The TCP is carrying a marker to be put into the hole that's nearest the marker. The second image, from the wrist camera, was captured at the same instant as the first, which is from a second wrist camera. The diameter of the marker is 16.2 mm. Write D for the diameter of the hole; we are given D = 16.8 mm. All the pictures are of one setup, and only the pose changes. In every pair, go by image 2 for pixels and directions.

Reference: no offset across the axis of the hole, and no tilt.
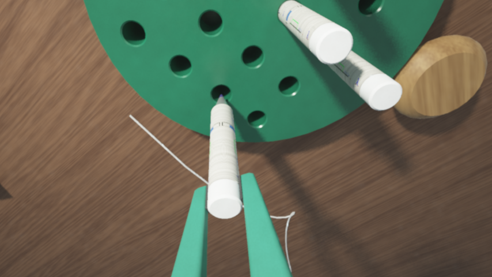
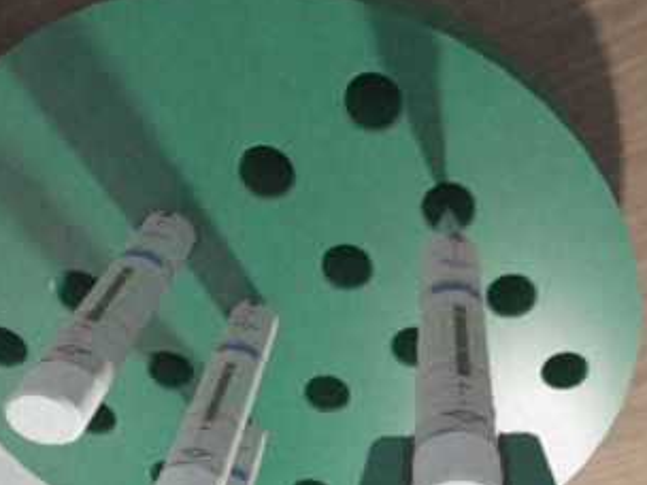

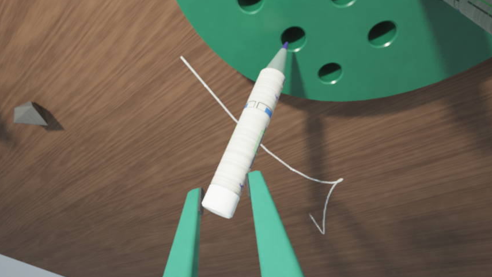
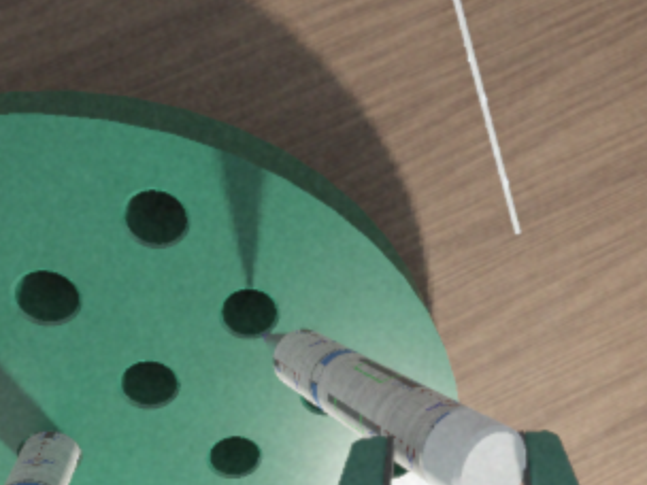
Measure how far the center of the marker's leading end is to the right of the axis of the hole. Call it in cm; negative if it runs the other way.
0.47
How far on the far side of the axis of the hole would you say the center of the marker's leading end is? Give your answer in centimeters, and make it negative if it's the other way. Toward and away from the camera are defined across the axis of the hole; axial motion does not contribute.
0.25
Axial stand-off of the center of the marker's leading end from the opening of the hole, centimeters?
0.94 cm

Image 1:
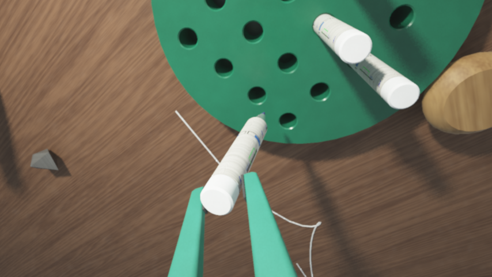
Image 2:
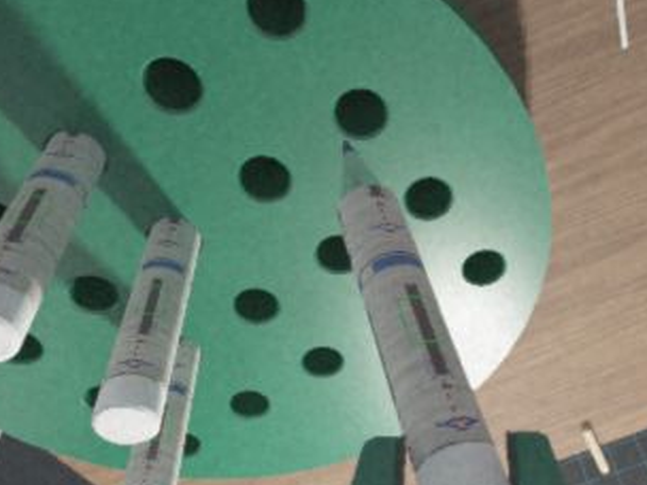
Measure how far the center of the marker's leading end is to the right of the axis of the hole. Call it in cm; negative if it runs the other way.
-0.54
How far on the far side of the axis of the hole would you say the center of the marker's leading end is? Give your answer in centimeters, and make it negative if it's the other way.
-0.54
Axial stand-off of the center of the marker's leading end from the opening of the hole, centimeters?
2.94 cm
